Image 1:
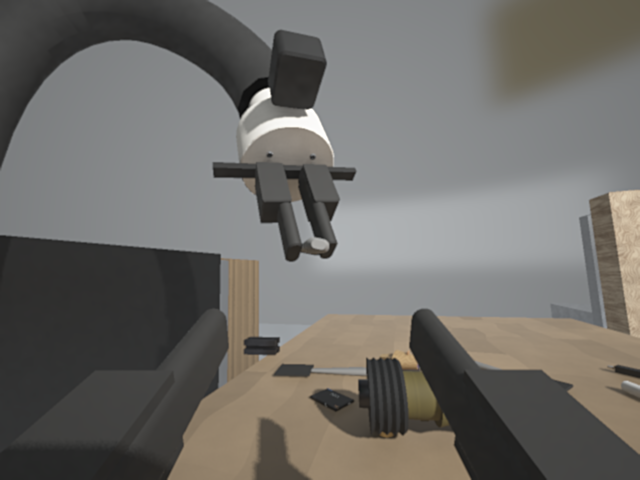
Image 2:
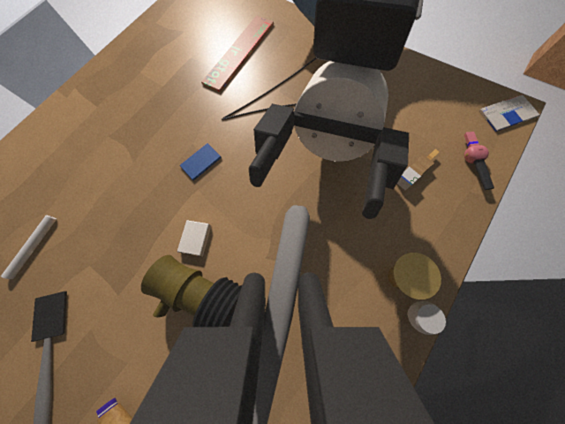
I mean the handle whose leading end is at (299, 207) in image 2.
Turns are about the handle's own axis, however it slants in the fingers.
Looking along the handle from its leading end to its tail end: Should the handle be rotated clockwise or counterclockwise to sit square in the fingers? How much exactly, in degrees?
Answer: 16° counterclockwise

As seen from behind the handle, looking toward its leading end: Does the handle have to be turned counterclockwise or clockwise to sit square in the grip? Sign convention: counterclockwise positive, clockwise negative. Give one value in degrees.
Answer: -16

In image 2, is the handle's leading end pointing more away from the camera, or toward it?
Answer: away

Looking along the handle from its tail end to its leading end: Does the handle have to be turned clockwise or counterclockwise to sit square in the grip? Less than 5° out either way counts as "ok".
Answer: clockwise

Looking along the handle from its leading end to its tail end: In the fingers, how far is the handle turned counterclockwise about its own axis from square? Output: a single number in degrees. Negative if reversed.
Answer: -16
